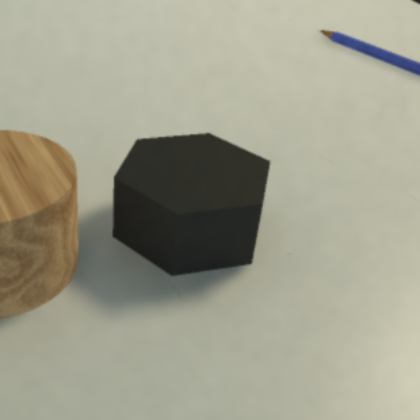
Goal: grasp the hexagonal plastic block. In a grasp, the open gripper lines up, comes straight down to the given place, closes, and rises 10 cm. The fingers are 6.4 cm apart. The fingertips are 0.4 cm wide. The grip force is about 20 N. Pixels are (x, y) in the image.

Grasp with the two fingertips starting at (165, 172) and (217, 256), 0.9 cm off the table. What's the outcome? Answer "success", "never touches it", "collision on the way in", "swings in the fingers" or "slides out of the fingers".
success
